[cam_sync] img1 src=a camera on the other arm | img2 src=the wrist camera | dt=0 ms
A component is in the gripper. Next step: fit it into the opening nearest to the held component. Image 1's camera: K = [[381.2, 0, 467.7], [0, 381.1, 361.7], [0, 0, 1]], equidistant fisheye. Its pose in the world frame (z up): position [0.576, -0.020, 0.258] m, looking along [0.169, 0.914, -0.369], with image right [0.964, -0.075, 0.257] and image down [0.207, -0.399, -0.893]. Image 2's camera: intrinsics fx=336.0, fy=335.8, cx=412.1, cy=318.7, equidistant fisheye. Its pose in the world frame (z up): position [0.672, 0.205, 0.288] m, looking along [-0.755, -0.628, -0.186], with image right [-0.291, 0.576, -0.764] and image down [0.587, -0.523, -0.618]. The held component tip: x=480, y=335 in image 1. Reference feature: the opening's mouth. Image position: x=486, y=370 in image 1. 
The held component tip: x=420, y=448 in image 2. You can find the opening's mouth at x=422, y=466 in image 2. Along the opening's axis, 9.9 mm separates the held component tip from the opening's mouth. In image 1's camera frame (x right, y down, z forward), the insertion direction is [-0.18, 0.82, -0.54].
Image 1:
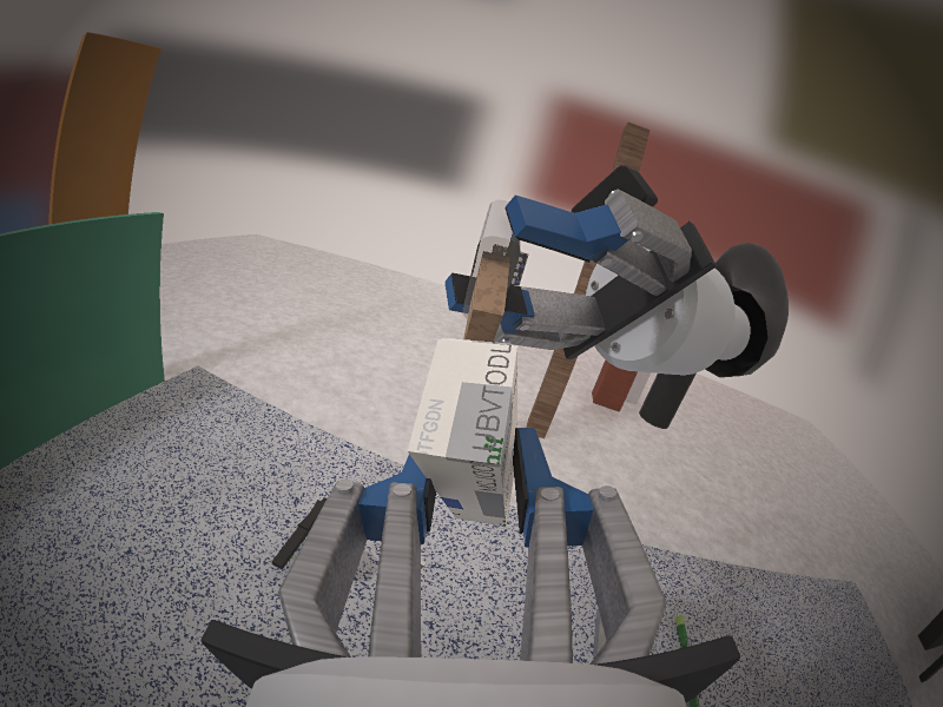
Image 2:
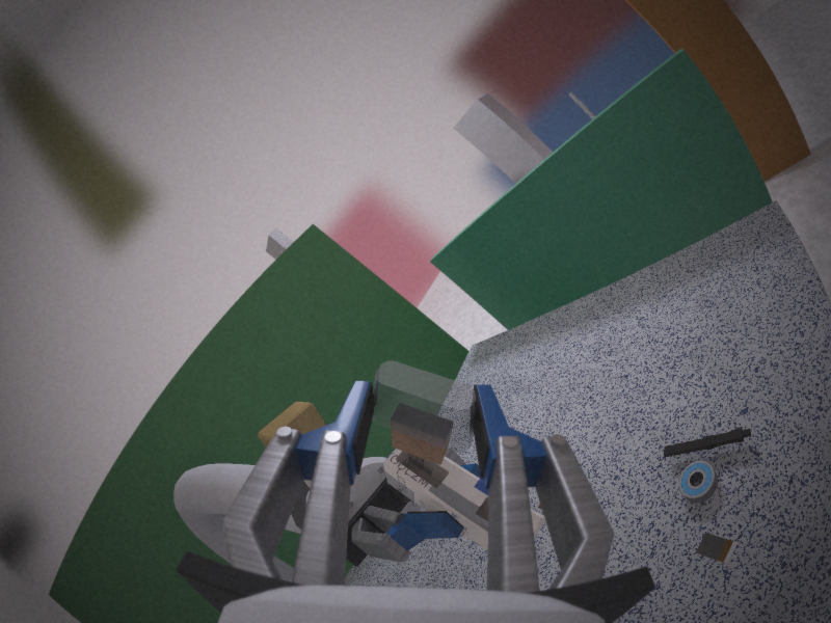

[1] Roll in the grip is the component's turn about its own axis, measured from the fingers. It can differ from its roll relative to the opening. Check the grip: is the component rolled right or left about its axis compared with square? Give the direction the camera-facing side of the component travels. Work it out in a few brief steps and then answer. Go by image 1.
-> Across its leading end, its midline runs from x=466, y=332 to x=494, y=338
Square in the fingers, that would run from x=468, y=329 to x=492, y=340
So it's rolled about 20° left
Answer: Left
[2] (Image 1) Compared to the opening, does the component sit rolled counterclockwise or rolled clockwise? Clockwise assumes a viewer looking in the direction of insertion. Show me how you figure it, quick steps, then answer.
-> Across its leading end, its midline runs from x=466, y=332 to x=494, y=338
Matched to the opening, that would run from x=466, y=334 to x=494, y=336
So it's rolled about 15° counterclockwise
Answer: Counterclockwise
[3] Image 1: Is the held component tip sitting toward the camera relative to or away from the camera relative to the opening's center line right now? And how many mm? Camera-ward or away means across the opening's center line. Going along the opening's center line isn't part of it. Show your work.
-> Image 1: leading end at x=480, y=335, opening at x=486, y=370
Image 2: leading end at x=420, y=448, opening at x=422, y=466
Let g be the gap along the axis, d the offset away from image 1's camera, and s the offset to the right in image 1
s ≈ -3.7 mm
In image 1 it looks 10.0 mm out along the axis: 0.85 g - 0.53 d - 0.01 s = 10.0
In image 2 it looks -1.3 mm across the axis (right is positive): 0.91 d - 0.41 s = -1.3
Solving: g = 9.8 mm, d = -3.1 mm
Answer: Toward, 3.1 mm
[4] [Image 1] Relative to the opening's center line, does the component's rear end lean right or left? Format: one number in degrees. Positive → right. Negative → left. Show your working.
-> Leading end at x=480, y=335
30 mm back along its center line: x=491, y=268
If it were straight, that would be at x=494, y=268
The difference has a component of 3.1 px left
At about 2.87 px/mm, that's 3.1 / 2.87 = 1.1 mm
Its rear end leans asin(1.1 / 30) = 2° that way, so its leading end points right
Answer: -2
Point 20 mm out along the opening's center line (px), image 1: x=496, y=318
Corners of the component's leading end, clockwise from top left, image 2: x=401, y=432, x=446, y=448, x=439, y=464, x=393, y=447
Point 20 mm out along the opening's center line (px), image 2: x=422, y=448
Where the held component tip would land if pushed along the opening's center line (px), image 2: x=419, y=456
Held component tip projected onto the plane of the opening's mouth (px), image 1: x=475, y=362
